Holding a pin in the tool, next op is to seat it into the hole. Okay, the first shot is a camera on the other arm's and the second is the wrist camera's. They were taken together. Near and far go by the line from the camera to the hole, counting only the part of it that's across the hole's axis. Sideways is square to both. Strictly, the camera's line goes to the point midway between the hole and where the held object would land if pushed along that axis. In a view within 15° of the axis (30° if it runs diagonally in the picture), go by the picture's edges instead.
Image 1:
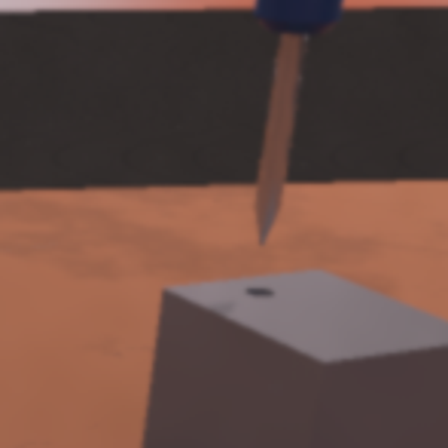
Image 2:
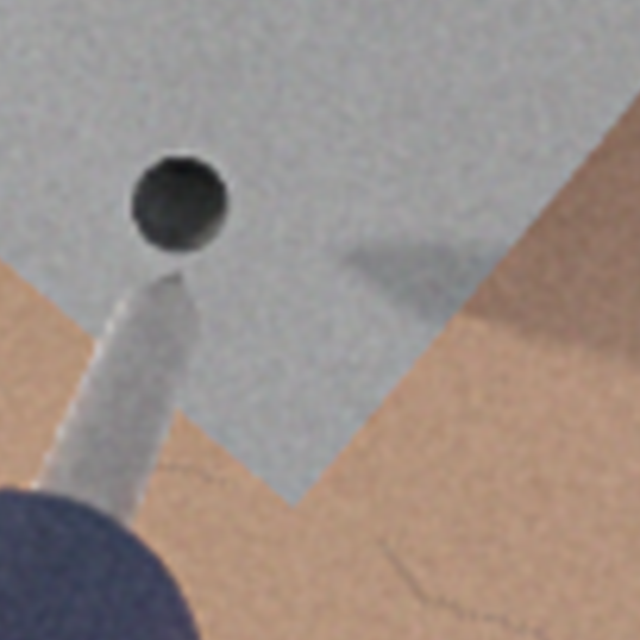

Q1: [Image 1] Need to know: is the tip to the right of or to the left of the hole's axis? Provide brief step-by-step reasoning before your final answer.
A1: Tip at (261, 245), hole at (259, 292)
Gap along the axis ≈ 7.8 mm
Pushed straight in, it lands at (254, 293)
Its miss has a component of 5.3 px to the left
Scale that way ≈ 6.5 px/mm
Offset = 5.3 / 6.5 = 0.8 mm
Answer: left
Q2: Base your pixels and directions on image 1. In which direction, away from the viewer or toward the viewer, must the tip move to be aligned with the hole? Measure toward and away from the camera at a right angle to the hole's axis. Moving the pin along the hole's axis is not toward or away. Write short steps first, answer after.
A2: Image 1: tip at (261, 245), hole at (259, 292)
Image 2: tip at (177, 279), hole at (180, 204)
Let g be the gap along the axis, d the offset away from image 1's camera, and s the offset to the right in image 1
s ≈ -0.8 mm
In image 1 it looks 7.2 mm out along the axis: 0.96 g + 0.27 d = 7.2
In image 2 it looks 1.2 mm across the axis (right is positive): -0.84 d - 0.55 s = 1.2
Solving: g = 7.8 mm, d = -0.9 mm
Answer: away
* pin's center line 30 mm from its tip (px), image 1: (291, 48)
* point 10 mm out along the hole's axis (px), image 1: (269, 230)
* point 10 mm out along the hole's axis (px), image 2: (145, 283)
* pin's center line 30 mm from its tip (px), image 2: (37, 616)
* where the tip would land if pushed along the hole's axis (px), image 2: (202, 218)
